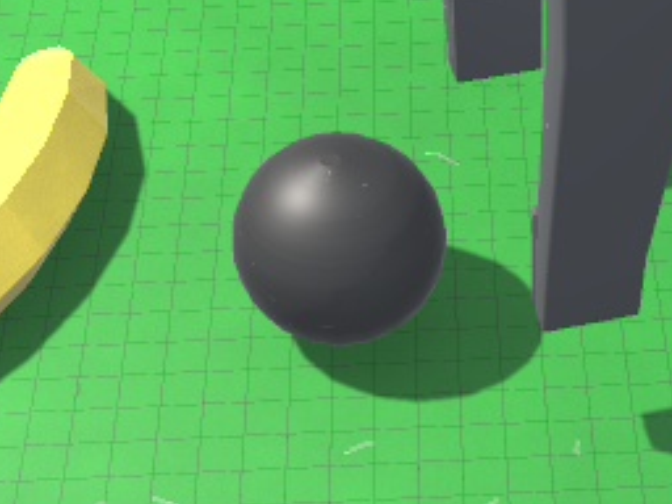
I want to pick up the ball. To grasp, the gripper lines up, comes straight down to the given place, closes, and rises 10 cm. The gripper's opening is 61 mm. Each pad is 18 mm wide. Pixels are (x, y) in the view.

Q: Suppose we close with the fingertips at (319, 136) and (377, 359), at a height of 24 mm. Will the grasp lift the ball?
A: Yes
